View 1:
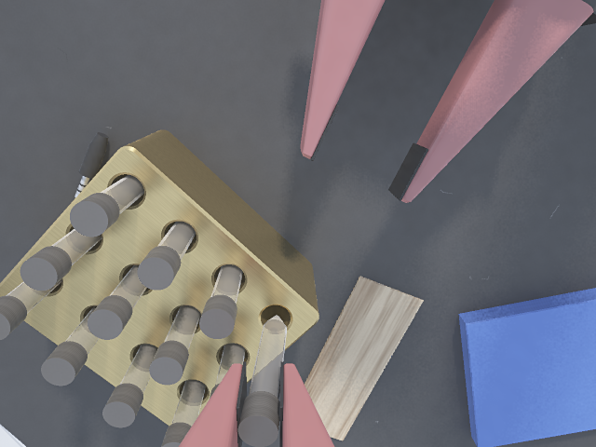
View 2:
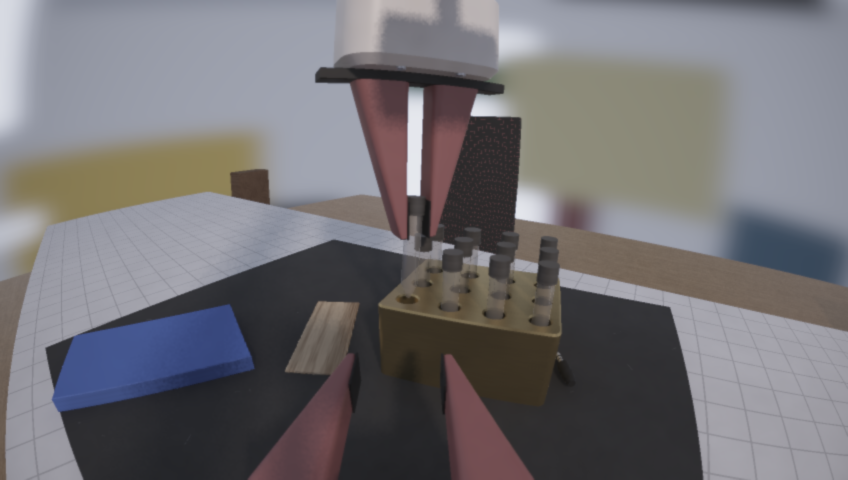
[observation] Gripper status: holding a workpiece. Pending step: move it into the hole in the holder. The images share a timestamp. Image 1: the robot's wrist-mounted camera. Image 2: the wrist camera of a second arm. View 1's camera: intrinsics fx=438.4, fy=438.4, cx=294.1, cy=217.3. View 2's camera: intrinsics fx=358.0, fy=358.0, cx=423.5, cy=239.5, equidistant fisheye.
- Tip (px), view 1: (276, 317)
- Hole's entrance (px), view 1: (275, 319)
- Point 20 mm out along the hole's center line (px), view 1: (274, 346)
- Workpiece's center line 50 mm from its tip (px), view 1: (262, 402)
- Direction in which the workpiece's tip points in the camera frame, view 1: [0.05, -0.33, 0.94]
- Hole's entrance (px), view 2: (407, 298)
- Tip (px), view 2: (408, 296)
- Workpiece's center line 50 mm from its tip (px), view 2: (413, 216)
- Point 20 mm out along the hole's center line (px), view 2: (407, 268)
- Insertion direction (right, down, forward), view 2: [-0.03, 0.96, 0.28]
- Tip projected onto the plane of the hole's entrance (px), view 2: (408, 300)
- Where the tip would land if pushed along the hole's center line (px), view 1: (276, 314)

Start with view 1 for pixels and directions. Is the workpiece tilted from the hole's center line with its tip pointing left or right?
Right

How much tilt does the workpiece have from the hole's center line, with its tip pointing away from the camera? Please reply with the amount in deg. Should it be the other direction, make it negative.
-1

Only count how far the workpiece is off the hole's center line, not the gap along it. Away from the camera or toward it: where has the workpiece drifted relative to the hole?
Toward it

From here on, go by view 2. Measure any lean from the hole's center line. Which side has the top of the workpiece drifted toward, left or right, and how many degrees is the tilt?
Right, 3°

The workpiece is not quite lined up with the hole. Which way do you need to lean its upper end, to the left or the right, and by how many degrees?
To the left, 3°
